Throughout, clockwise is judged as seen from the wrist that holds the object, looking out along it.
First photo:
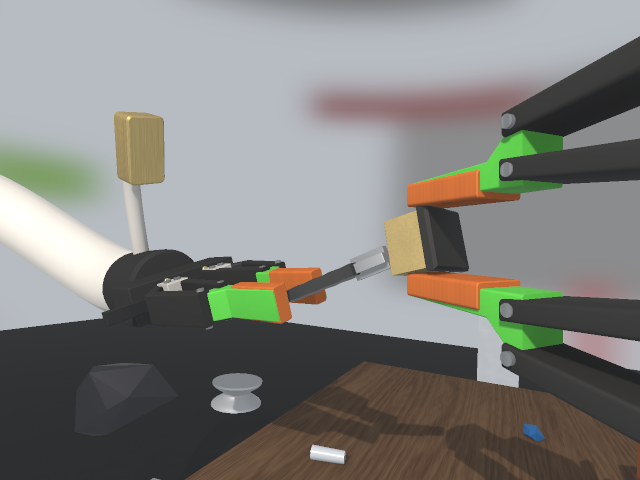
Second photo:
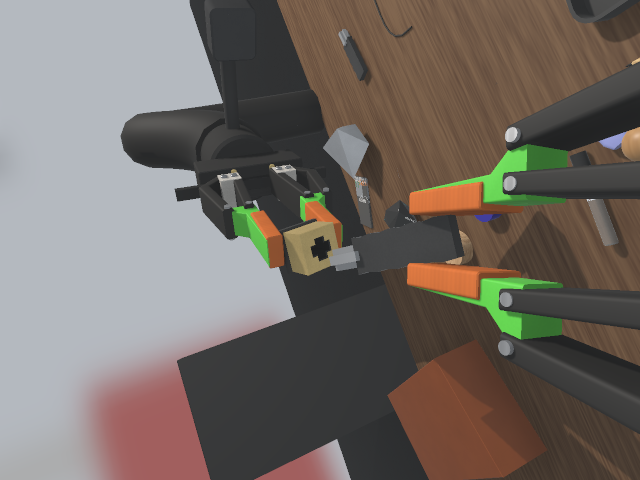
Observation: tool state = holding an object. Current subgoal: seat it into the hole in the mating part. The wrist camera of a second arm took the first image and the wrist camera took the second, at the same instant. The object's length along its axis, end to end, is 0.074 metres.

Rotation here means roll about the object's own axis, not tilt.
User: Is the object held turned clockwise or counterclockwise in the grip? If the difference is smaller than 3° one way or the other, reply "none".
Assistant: Counterclockwise
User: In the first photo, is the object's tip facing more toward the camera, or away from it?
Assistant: Toward
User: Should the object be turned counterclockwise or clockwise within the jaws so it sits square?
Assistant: Clockwise
